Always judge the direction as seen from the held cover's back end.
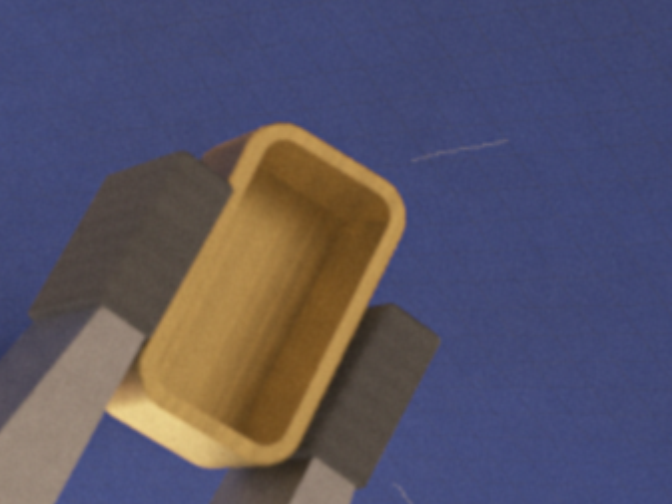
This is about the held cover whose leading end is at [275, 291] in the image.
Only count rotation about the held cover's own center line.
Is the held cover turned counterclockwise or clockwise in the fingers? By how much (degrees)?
clockwise, 3°

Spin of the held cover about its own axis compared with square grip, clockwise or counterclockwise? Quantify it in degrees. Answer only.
clockwise, 3°
